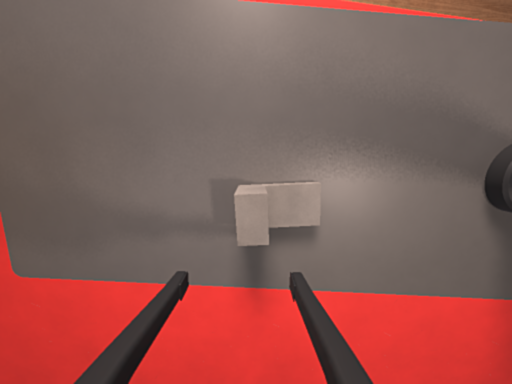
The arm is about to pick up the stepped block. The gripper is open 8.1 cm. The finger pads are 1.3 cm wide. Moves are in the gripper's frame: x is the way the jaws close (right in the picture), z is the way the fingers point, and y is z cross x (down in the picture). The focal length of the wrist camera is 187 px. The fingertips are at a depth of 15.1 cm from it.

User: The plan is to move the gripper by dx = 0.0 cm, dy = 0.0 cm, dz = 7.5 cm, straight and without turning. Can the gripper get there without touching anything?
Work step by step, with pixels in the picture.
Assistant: Path of the gripper's tip: (239, 279) to (244, 238)
Height above the table: 9.0 cm to 1.5 cm
Nothing is in the way.
Answer: Yes.
